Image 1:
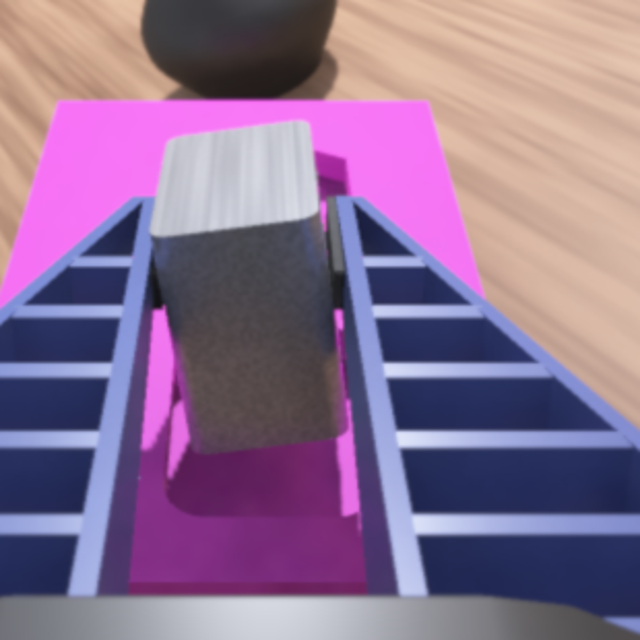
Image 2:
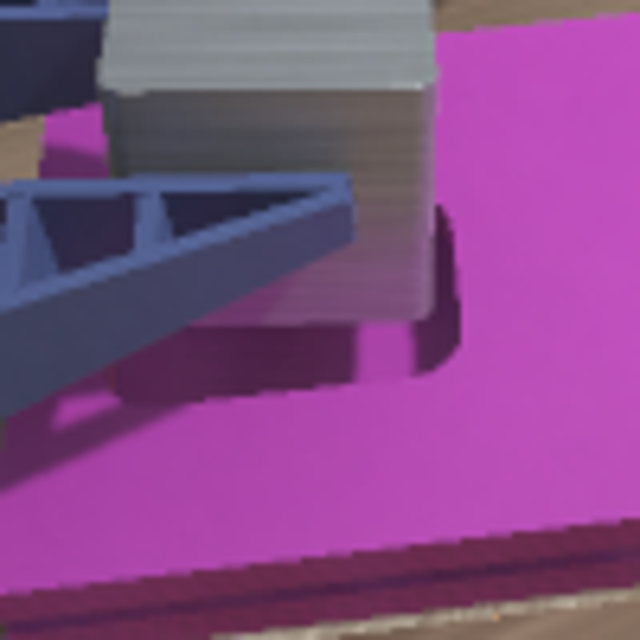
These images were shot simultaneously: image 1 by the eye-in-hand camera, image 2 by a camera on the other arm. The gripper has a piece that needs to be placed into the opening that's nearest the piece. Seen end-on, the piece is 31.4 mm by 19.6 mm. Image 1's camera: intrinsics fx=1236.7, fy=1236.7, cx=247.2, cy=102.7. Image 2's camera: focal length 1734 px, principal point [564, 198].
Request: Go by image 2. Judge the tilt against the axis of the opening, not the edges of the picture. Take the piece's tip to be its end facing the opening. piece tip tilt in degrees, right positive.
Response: -9
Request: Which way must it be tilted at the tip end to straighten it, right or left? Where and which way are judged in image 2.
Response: right
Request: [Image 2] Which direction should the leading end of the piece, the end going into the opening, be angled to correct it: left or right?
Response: right
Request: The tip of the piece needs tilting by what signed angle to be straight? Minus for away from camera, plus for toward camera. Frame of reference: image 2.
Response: -7°
